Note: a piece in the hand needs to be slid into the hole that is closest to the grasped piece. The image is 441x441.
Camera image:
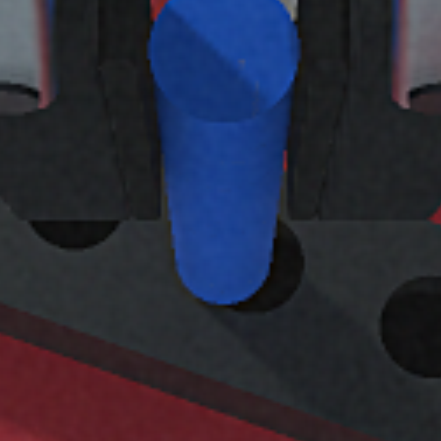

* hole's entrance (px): (252, 262)
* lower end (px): (223, 257)
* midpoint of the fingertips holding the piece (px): (223, 153)
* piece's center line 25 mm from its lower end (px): (223, 204)
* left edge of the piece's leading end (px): (175, 257)
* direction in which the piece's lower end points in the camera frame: [0.00, 0.10, 1.00]
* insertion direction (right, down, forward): [0.00, 0.08, 1.00]
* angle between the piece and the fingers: 0.1 degrees
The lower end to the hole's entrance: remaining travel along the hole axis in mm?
Unclear from nearly end-on: about 0 to 8 mm. A side view would settle it.
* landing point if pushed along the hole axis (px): (223, 259)
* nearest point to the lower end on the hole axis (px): (252, 260)
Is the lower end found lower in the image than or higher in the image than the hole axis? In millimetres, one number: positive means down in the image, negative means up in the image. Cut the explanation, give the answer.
0
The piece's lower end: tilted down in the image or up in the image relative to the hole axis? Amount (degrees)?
1.1 degrees down
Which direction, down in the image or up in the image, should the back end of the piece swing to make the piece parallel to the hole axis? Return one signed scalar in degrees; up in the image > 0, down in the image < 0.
-1.1
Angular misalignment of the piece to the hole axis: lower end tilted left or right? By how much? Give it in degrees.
0.1 degrees right
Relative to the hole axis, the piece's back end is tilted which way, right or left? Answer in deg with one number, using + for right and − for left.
-0.1
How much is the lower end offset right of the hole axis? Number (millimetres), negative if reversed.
-3
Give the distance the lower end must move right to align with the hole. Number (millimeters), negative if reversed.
3
